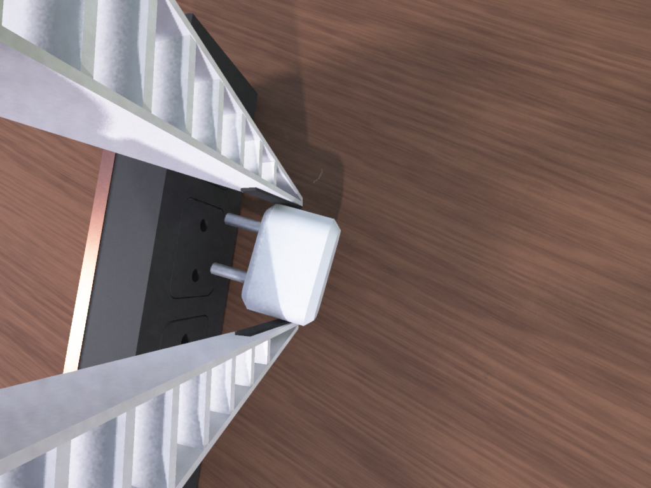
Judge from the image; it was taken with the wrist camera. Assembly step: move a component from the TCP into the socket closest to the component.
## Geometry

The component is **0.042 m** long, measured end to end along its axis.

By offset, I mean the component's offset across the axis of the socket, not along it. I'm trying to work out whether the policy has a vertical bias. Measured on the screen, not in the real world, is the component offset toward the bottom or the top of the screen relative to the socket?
Top

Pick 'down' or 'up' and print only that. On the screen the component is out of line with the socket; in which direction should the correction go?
down

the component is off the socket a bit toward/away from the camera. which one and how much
toward, 1 mm

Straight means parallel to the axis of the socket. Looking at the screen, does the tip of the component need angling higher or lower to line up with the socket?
Lower

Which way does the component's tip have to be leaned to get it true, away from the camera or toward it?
Away

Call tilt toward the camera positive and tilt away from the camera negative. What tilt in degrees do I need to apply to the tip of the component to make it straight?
-9°
